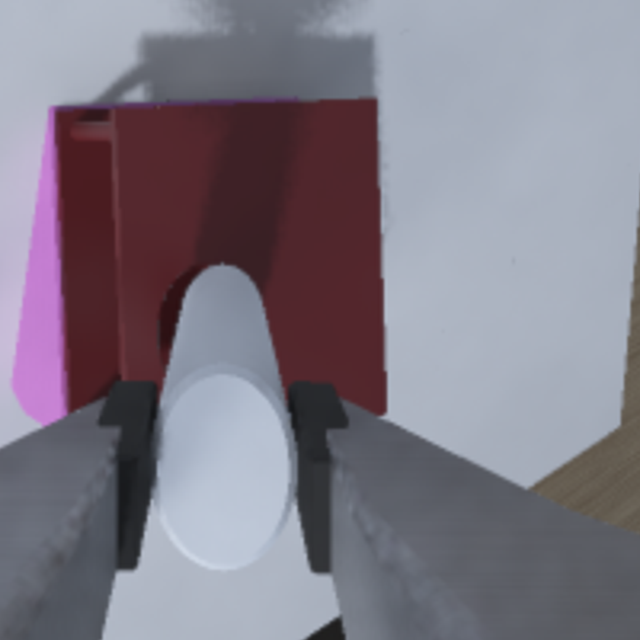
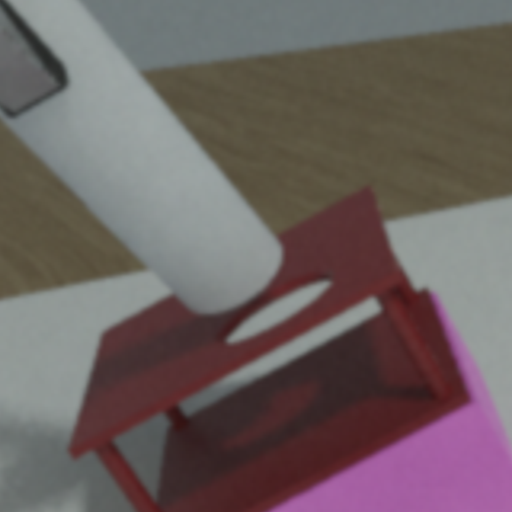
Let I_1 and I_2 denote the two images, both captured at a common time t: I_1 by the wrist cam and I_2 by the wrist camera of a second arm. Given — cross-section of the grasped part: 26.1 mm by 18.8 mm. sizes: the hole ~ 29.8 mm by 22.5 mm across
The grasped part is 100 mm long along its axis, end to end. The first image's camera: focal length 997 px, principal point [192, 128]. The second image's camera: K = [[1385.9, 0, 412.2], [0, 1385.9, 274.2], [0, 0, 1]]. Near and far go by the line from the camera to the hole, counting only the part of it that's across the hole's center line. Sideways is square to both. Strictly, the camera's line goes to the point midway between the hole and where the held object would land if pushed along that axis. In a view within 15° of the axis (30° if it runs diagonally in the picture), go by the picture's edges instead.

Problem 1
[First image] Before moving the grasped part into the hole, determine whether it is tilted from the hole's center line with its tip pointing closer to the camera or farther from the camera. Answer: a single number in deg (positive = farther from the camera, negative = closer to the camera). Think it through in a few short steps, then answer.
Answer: Tip at [222, 321]
50 mm back along its center line: [222, 374]
If it were straight, that would be at [367, 368]
The difference has a component of 110.4 px closer to the camera
At about 4.47 px/mm, that's 110.4 / 4.47 = 24.7 mm
Its tail end leans asin(24.7 / 50) = 30° that way, so its tip points farther from the camera
Final answer: +30
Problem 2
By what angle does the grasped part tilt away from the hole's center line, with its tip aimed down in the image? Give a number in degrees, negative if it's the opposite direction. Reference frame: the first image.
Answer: -10
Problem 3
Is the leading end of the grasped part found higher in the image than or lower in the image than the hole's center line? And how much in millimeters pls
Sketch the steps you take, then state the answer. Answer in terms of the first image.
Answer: Tip at [222, 321], hole at [202, 330]
Gap along the axis ≈ 11.4 mm
Pushed straight in, it lands at [197, 313]
Its miss has a component of 14.4 px up in the image
Scale that way ≈ 4.32 px/mm
Offset = 14.4 / 4.32 = 3.3 mm
Final answer: 3.3 mm higher
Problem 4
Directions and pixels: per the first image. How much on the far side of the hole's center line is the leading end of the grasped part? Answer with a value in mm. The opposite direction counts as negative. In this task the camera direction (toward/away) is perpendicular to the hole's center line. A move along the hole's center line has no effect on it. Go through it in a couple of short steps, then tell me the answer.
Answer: The first image: tip at [222, 321], hole at [202, 330]
The second image: tip at [234, 276], hole at [274, 306]
Let g be the gap along the axis, d the offset away from the first image's camera, and s the offset downward in the first image
s ≈ -3.3 mm
In the first image it looks 3.7 mm out along the axis: 0.54 g + 0.84 d + 0.01 s = 3.7
In the second image it looks 10.7 mm out along the axis: 0.96 g + 0.25 d - 0.16 s = 10.7
Solving: g = 11.3 mm, d = -2.8 mm
Final answer: -2.8
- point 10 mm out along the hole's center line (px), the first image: [224, 338]
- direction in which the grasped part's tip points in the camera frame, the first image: [0.03, 0.01, 1.00]
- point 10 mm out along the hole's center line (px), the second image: [253, 270]
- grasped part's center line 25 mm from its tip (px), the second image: [180, 216]
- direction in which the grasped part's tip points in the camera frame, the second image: [0.37, 0.52, 0.77]
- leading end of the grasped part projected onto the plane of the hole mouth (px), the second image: [259, 316]
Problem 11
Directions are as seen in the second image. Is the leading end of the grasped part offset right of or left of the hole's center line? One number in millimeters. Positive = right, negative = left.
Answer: -4.3
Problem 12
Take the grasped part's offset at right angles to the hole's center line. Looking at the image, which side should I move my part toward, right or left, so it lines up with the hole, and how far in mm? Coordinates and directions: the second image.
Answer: Right, 4.3 mm
